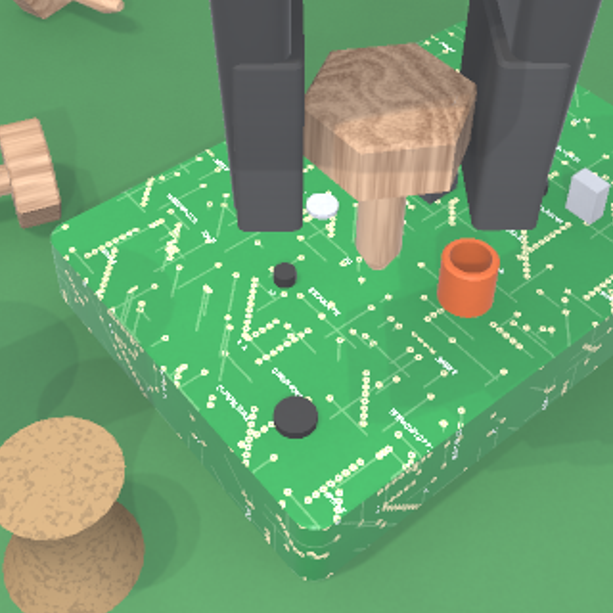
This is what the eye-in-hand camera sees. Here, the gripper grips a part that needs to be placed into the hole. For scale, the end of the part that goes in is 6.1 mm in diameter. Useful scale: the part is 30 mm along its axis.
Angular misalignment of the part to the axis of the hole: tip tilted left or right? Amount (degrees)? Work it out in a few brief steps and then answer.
Tip at (377,262)
20 mm back along its center line: (385,152)
If it were straight, that would be at (385,150)
The difference has a component of 0.3 px right
At about 8.25 px/mm, that's 0.3 / 8.25 = 0.0 mm
Its rear end leans asin(0.0 / 20) = 0° that way
Answer: 0°

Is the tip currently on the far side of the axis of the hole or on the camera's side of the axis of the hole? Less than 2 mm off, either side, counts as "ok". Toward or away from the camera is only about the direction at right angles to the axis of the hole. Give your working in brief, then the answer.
Tip at (377,262), hole at (470,257)
Gap along the axis ≈ 25.5 mm
Pushed straight in, it lands at (368,381)
Its miss has a component of 136.6 px towards the camera
Scale that way ≈ 4.91 px/mm
Offset = 136.6 / 4.91 = 27.8 mm
Answer: Camera's side

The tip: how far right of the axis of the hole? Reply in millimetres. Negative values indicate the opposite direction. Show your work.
Tip at (377,262), hole at (470,257)
Gap along the axis ≈ 25.5 mm
Pushed straight in, it lands at (368,381)
Its miss has a component of 87.2 px left
Scale that way ≈ 6.45 px/mm
Offset = 87.2 / 6.45 = 13.5 mm
Answer: -13.5

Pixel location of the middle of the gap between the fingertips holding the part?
(381,173)

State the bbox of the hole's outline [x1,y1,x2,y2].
[449, 241, 492, 273]

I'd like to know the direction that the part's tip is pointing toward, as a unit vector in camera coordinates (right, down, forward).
[0.00, 0.75, 0.66]

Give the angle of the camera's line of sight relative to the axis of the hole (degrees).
44°
